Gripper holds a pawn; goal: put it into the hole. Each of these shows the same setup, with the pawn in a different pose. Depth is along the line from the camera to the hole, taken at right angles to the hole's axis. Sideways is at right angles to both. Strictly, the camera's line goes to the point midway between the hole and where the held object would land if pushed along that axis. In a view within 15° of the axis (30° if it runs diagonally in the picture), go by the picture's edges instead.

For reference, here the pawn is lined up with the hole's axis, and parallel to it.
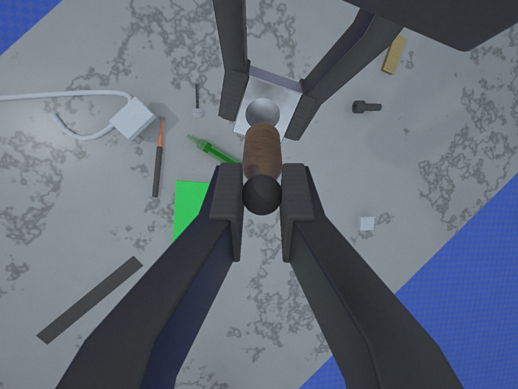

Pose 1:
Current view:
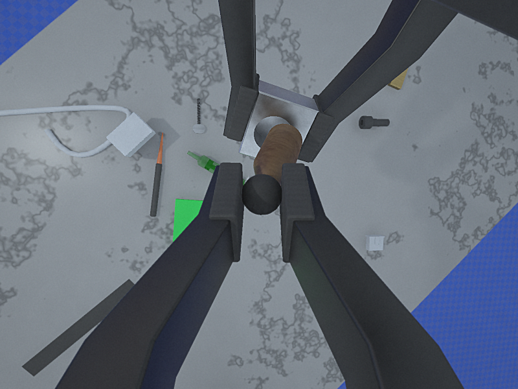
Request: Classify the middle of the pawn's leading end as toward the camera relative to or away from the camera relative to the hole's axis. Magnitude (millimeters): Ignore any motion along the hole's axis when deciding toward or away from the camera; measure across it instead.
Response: away, 1 mm

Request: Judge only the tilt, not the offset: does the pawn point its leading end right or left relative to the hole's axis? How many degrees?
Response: right, 15°
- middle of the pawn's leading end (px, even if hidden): (285, 139)
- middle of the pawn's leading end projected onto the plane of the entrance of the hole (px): (284, 135)

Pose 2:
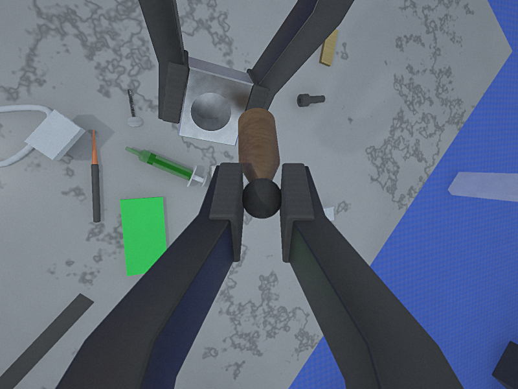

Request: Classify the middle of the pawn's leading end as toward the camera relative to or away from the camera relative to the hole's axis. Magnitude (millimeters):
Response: away, 5 mm

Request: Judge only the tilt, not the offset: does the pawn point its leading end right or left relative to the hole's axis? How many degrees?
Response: right, 11°
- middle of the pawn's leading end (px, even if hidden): (256, 122)
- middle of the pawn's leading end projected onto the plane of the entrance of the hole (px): (251, 110)

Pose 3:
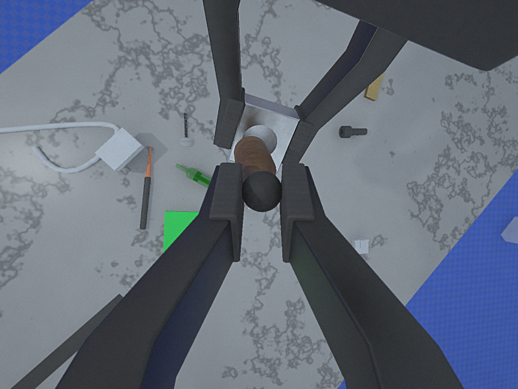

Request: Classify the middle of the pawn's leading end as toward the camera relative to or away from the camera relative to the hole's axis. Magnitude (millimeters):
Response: toward, 1 mm

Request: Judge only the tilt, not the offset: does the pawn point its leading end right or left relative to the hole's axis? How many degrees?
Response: left, 5°
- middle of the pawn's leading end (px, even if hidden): (250, 152)
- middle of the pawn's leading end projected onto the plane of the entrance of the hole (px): (250, 141)

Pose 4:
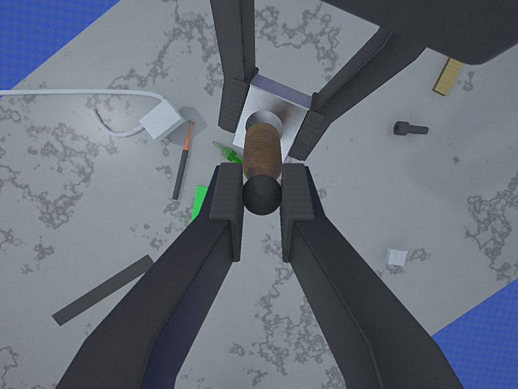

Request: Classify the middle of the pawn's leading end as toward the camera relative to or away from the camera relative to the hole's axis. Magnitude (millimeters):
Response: away, 1 mm

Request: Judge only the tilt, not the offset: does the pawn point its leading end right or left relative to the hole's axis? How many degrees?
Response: left, 11°
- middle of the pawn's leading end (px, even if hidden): (262, 138)
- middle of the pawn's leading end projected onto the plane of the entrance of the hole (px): (264, 132)

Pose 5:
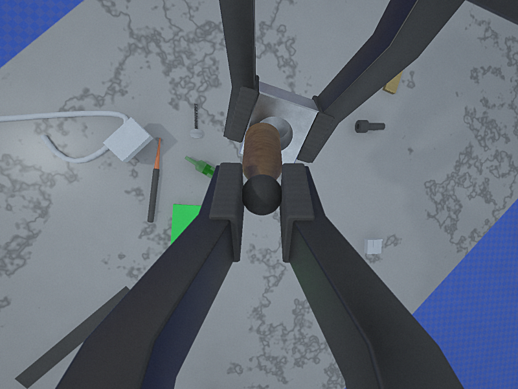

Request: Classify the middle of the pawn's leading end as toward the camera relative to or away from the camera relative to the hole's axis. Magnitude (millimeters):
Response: toward, 1 mm

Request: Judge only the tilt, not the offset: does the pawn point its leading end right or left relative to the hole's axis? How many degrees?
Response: right, 1°
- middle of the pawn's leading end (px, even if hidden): (262, 138)
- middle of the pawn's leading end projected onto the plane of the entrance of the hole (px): (262, 135)

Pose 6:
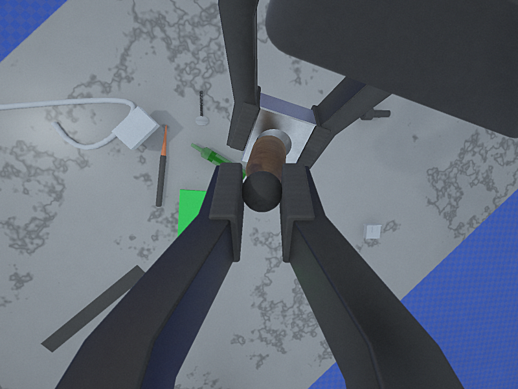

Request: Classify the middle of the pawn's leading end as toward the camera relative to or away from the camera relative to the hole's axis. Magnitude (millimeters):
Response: toward, 2 mm

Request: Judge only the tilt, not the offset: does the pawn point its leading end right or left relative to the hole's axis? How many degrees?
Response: right, 3°
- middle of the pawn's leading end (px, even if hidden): (269, 151)
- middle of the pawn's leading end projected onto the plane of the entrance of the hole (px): (268, 142)

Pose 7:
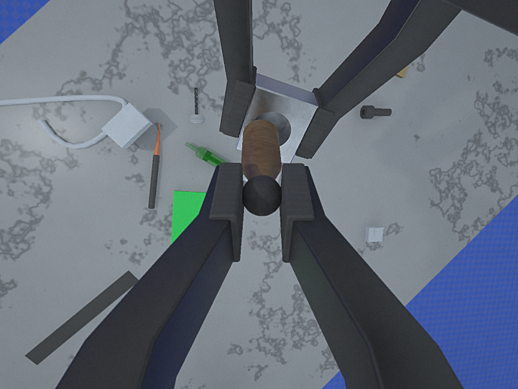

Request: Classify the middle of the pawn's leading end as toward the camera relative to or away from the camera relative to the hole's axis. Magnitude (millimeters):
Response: away, 2 mm

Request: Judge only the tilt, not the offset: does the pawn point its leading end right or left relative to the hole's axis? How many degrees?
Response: left, 1°
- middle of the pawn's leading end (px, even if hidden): (260, 135)
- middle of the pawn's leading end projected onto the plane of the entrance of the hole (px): (260, 134)
